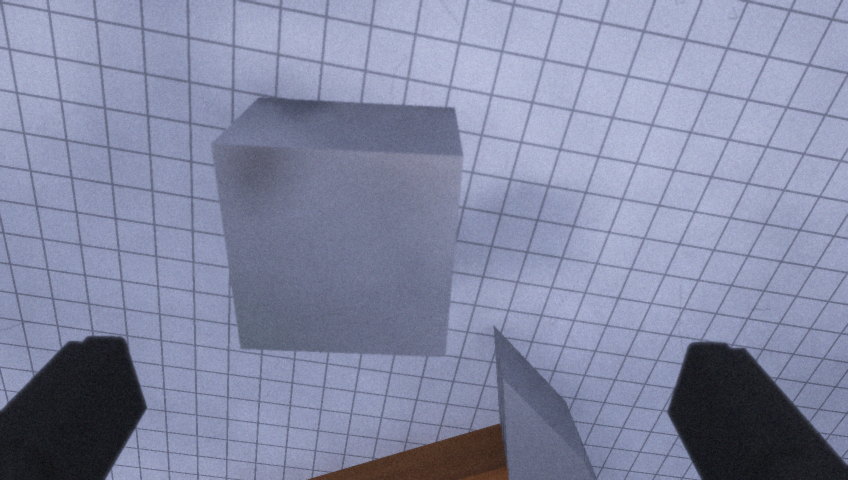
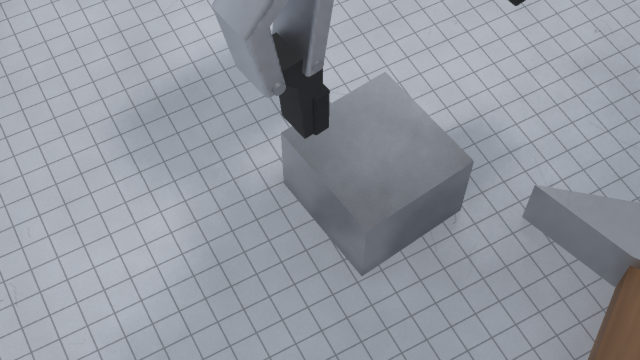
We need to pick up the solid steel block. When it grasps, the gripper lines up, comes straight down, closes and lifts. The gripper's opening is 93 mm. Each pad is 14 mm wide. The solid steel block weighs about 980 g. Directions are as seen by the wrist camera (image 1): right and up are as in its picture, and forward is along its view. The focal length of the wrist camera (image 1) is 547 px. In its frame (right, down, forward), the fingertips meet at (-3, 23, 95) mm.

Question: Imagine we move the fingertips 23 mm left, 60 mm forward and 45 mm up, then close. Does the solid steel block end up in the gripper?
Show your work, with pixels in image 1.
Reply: Open fingertips: (168, 160) and (496, 164)
Their height above the table: 8 mm
Way in: clear.
The fingers overlap it by 31 mm from their tips.
Width at the pads: 55 mm
Once gripped, the pads press on it head-on.
Weight: about 980 g
Center of mass: (350, 225), 14 mm horizontally from the middle of where it's gripped
The pads can hold that.
Answer: Yes

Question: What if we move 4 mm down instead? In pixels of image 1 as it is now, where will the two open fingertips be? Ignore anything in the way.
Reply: (136, 397) and (677, 402)

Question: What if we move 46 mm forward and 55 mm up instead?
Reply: (232, 115) and (593, 120)

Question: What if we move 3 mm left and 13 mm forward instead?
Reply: (158, 357) and (631, 361)
